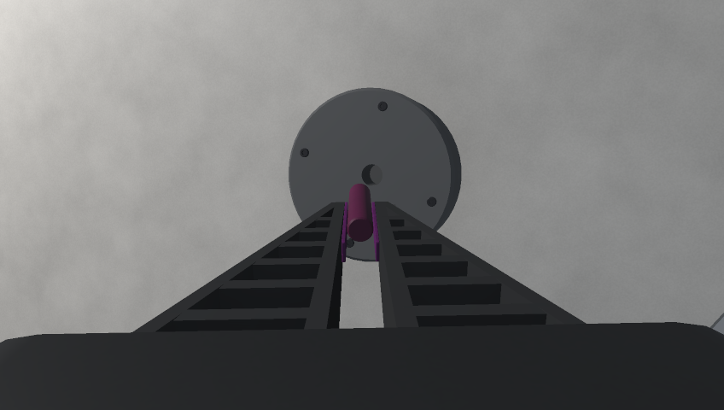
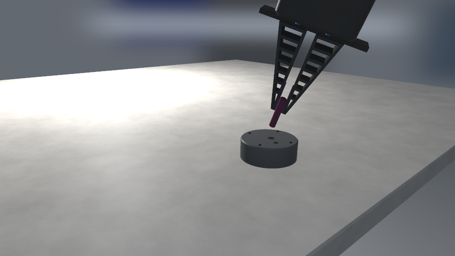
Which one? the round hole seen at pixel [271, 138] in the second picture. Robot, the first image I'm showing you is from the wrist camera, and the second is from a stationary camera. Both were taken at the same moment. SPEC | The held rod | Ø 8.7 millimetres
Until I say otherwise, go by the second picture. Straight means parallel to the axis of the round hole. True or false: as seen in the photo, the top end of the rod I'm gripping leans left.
False
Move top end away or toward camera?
away
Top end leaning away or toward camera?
toward
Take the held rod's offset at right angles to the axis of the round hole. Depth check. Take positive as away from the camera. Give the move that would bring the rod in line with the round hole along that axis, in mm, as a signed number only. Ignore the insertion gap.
+6.8
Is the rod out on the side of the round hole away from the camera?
No
